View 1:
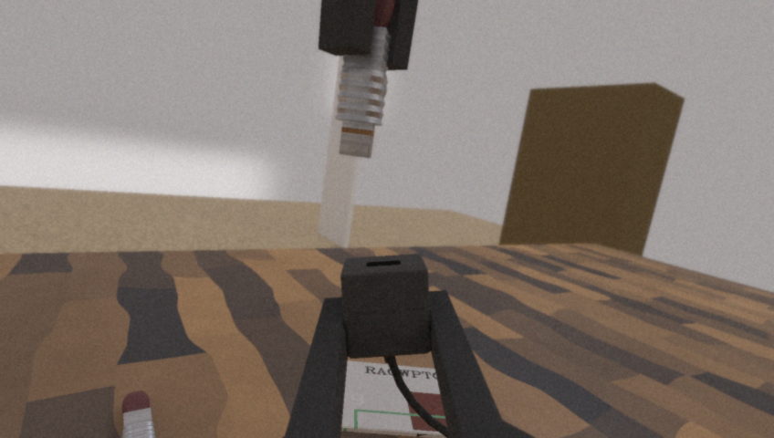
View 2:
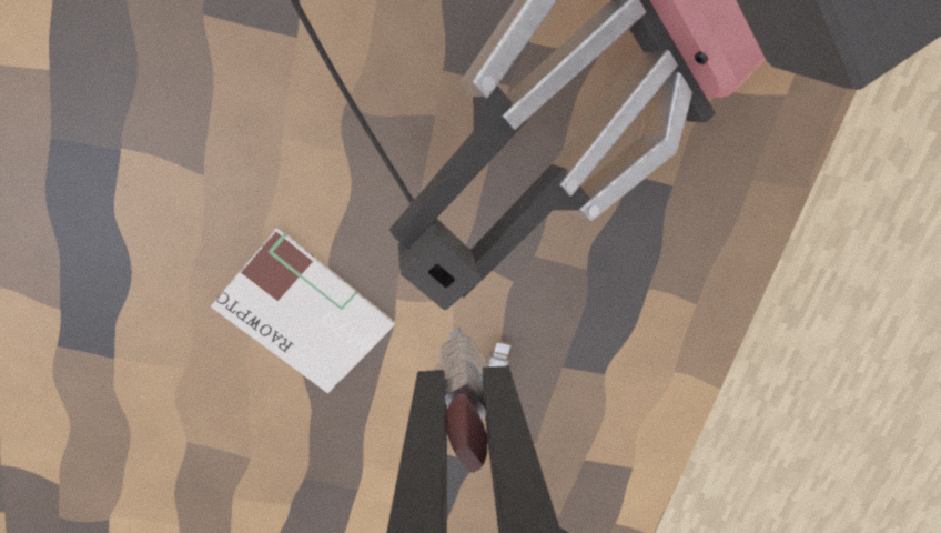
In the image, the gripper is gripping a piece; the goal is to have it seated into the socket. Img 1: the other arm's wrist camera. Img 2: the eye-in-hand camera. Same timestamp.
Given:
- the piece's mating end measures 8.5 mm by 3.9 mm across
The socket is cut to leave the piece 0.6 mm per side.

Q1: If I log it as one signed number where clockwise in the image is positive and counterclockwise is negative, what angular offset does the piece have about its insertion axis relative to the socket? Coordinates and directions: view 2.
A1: 11.5°
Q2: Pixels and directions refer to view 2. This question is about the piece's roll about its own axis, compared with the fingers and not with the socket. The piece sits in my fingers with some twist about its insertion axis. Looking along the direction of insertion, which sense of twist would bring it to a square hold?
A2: Clockwise
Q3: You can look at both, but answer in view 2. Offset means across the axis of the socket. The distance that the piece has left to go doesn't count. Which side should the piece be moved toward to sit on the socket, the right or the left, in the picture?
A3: left
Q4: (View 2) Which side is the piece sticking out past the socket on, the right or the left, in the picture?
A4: right
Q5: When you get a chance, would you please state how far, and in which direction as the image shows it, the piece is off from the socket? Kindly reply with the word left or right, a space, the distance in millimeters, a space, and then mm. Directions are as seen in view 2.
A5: right 1 mm
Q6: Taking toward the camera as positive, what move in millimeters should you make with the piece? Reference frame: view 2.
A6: 6 mm
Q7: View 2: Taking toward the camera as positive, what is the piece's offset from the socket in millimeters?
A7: -6 mm
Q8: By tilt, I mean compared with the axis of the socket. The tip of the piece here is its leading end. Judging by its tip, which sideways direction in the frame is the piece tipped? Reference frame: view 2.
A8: Right
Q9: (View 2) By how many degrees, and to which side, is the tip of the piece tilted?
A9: 5.2° to the right
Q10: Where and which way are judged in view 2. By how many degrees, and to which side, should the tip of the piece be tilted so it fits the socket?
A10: 5.2° to the left
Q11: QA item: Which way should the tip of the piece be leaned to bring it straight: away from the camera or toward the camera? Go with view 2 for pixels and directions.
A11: The tip should be leaned 9.7° toward the camera.
